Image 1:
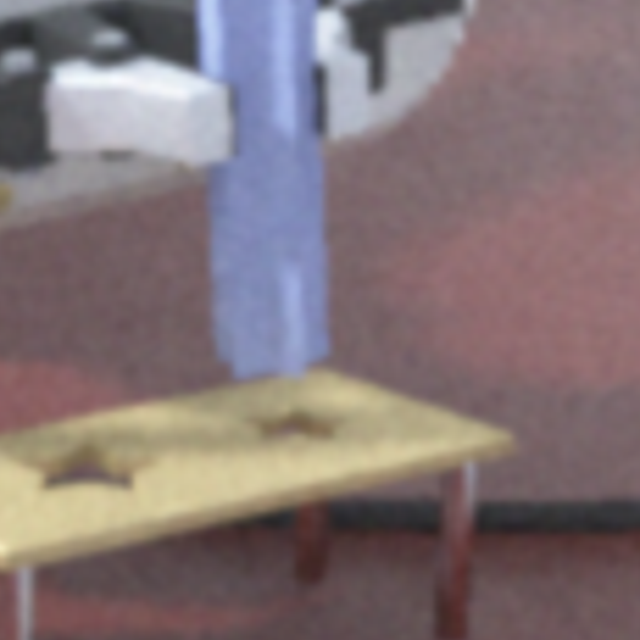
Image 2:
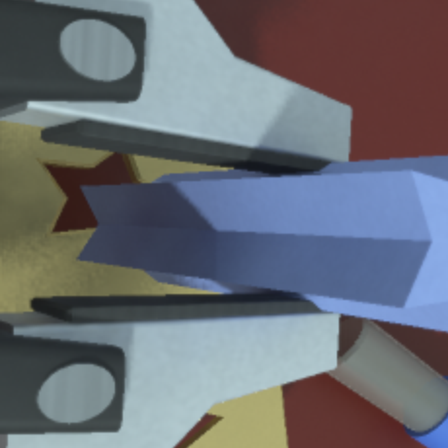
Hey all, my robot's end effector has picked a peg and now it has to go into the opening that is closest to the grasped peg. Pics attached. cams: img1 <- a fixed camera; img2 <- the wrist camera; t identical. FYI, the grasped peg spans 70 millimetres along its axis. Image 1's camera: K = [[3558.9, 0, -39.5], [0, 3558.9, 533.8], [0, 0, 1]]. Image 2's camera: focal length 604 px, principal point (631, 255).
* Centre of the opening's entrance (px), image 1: (295, 423)
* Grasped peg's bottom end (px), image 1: (271, 362)
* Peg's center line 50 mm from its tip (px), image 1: (257, 23)
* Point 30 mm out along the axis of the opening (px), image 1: (302, 223)
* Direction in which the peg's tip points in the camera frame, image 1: [0.07, 0.93, 0.37]
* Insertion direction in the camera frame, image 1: [0.00, 0.95, 0.32]
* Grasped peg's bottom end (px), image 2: (140, 226)
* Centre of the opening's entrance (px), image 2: (109, 197)
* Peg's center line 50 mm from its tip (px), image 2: (338, 236)
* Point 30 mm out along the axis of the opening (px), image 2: (194, 174)
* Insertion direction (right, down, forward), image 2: [-0.83, 0.04, 0.55]
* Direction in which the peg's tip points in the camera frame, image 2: [-0.84, -0.05, 0.54]
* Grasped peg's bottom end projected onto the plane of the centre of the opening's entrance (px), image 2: (114, 231)
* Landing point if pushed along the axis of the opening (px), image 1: (269, 429)

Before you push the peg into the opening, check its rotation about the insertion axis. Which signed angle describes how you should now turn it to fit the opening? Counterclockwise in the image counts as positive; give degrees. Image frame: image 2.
+7°

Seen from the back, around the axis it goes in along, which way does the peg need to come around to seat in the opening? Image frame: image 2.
Counterclockwise

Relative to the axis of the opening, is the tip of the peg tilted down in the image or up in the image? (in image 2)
Up

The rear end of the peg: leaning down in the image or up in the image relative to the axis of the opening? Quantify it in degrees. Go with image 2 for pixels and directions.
Down, 5°
